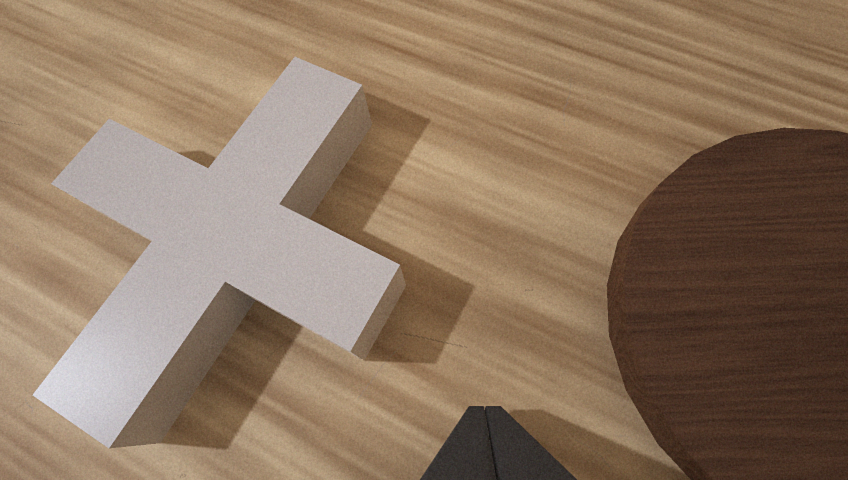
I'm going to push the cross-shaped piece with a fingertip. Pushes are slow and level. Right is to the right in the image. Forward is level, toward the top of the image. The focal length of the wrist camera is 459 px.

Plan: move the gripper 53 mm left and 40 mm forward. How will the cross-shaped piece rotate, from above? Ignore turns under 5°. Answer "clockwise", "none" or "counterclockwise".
none

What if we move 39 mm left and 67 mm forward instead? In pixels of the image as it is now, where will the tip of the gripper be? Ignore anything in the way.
(348, 198)

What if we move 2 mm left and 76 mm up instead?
(525, 461)

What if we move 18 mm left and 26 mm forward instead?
(413, 330)
